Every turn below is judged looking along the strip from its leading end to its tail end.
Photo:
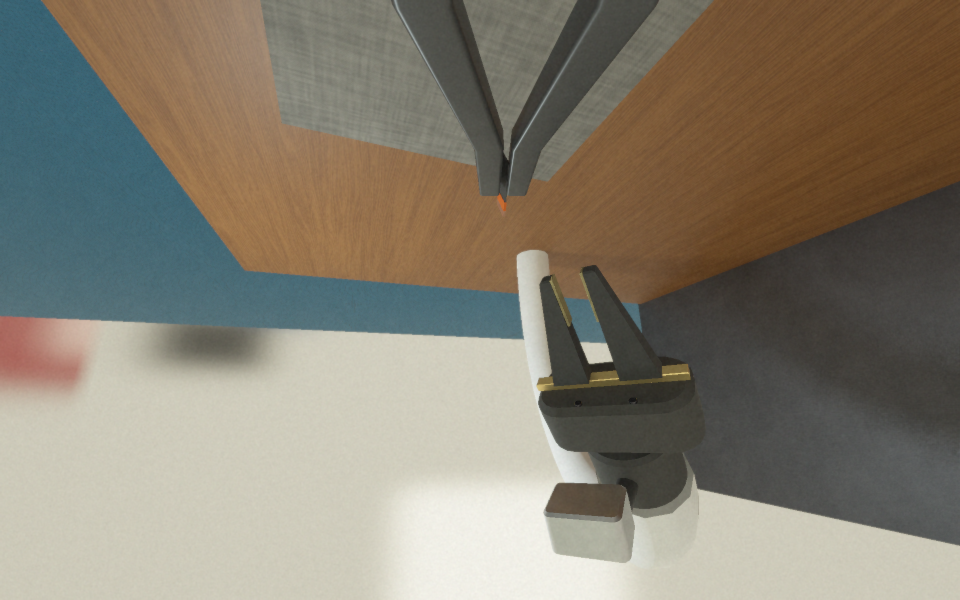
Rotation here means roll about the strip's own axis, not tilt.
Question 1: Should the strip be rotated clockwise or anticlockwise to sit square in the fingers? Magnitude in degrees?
20 deg anticlockwise
